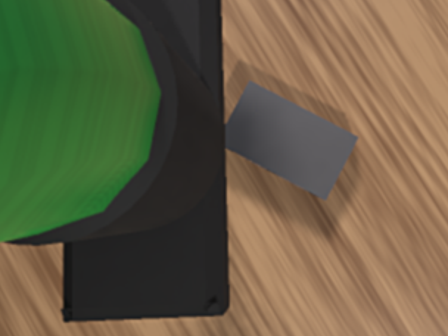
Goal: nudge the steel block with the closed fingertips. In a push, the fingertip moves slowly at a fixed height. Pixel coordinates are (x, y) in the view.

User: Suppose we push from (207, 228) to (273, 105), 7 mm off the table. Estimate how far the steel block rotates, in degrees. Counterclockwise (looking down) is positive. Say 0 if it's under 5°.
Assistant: -51
